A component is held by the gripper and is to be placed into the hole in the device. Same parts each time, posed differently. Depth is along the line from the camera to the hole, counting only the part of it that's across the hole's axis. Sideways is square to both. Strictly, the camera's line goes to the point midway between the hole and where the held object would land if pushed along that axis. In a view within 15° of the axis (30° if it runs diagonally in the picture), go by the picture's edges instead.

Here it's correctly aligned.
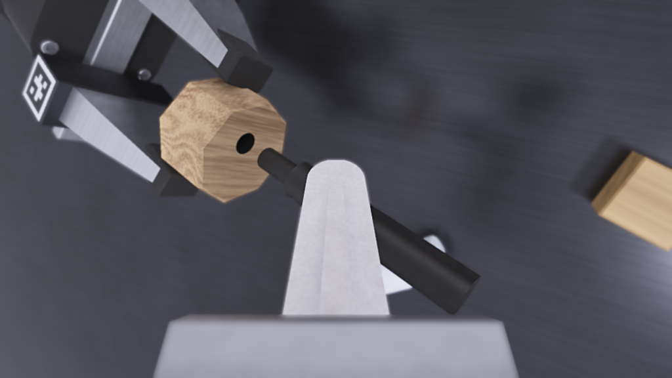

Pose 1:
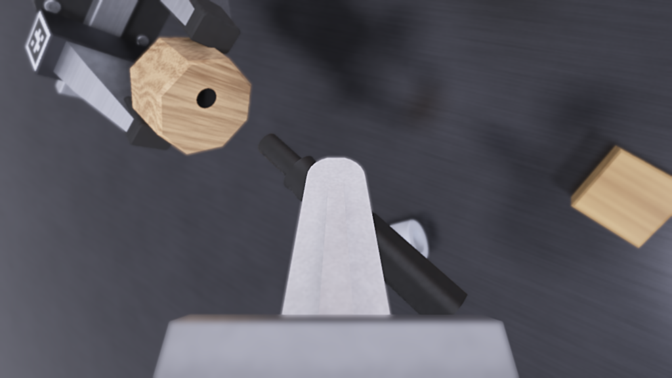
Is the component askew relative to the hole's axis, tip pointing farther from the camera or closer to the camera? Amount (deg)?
closer, 11 deg
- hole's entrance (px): (206, 98)
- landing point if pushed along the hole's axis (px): (209, 94)

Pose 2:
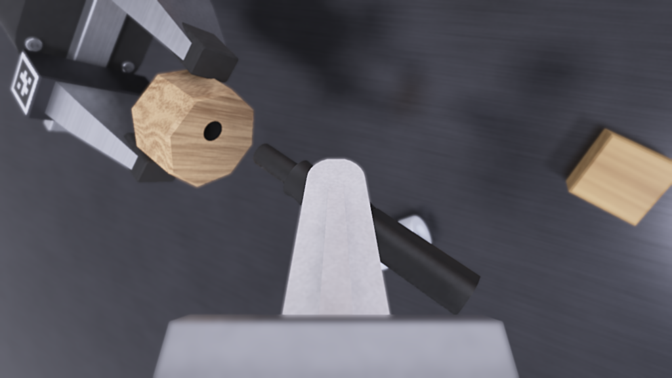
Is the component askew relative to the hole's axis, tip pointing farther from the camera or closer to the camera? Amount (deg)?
closer, 7 deg
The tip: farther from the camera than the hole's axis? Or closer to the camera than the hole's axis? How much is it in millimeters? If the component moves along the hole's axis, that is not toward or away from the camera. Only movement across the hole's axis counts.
closer, 4.3 mm
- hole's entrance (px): (212, 131)
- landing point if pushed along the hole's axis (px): (208, 117)

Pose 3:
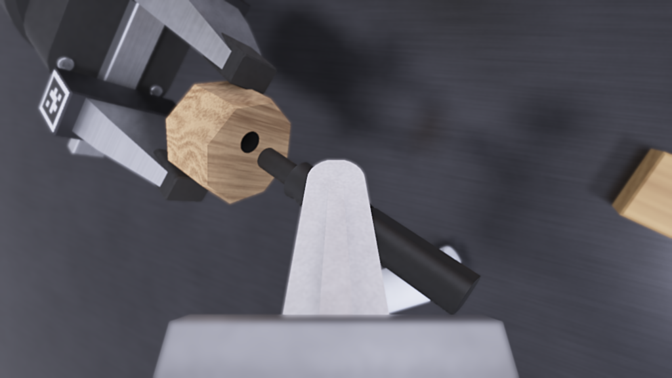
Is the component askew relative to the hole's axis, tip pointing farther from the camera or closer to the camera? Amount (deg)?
closer, 4 deg
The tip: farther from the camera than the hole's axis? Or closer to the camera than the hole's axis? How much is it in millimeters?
closer, 0.1 mm
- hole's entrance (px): (250, 142)
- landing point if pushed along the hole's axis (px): (247, 146)

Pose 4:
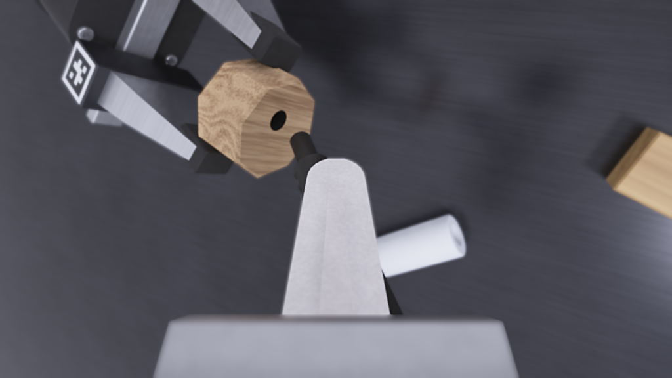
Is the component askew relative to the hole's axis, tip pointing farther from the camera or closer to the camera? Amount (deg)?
farther, 21 deg
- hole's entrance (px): (278, 120)
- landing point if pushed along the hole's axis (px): (276, 124)

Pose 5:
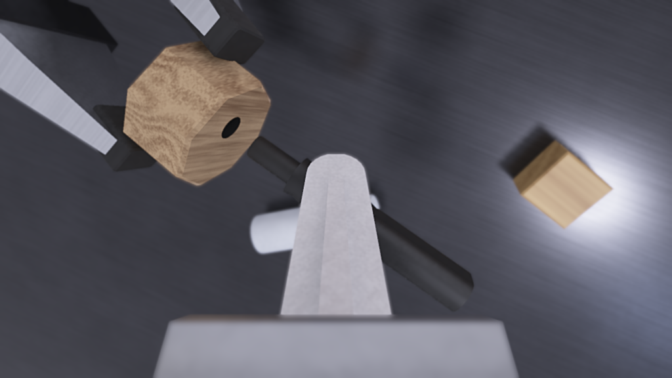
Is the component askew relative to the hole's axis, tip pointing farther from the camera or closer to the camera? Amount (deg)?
closer, 4 deg
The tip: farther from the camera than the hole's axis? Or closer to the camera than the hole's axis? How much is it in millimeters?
closer, 0.1 mm
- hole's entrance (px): (231, 127)
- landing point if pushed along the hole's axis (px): (231, 127)

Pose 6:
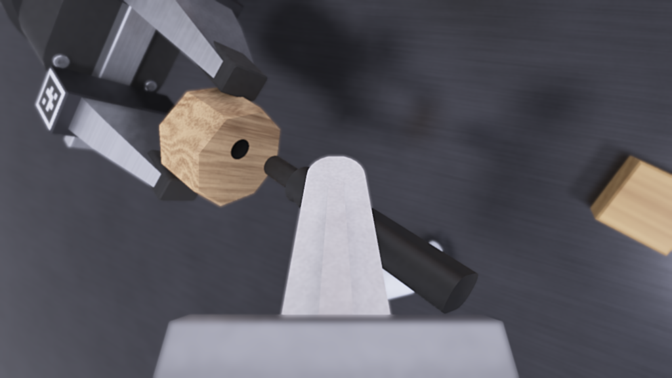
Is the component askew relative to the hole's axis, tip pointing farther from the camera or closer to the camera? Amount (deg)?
farther, 7 deg
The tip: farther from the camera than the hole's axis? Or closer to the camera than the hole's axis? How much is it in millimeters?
farther, 0.9 mm
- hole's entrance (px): (240, 149)
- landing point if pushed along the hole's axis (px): (245, 146)

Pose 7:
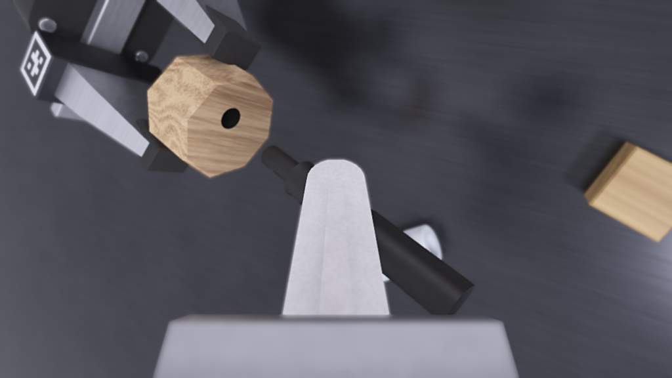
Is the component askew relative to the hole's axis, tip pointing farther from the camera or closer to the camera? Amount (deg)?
farther, 1 deg
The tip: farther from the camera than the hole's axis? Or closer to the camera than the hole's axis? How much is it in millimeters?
farther, 2.9 mm
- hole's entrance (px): (230, 118)
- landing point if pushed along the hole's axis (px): (233, 128)
